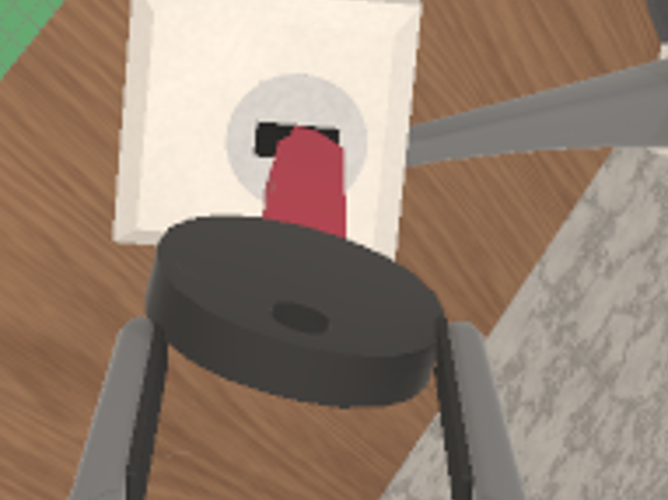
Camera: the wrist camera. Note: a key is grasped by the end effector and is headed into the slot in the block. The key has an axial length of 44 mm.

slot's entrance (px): [296, 142]
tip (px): [301, 141]
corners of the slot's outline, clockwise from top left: [256, 121], [340, 128], [336, 163], [253, 155]
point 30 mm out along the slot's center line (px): [289, 275]
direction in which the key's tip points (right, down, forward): [0.01, -0.14, 0.99]
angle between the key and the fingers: 4°

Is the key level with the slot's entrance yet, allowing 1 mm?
no
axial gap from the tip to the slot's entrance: 5.0 mm
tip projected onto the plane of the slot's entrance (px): [302, 123]
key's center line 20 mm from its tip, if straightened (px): [298, 226]

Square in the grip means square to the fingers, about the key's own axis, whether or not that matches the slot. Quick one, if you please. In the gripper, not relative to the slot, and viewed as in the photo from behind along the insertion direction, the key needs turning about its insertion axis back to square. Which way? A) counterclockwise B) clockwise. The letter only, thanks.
A

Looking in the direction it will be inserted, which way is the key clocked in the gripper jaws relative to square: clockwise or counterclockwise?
Clockwise

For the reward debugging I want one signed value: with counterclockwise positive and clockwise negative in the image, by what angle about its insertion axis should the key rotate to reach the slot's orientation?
9°

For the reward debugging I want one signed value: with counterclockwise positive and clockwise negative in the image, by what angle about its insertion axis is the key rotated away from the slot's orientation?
-9°

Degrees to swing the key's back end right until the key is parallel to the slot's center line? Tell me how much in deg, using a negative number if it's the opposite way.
0

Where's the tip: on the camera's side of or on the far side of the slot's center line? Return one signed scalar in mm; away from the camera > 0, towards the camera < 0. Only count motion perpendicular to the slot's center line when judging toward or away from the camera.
-1.7

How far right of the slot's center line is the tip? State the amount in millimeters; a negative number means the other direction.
+0.4
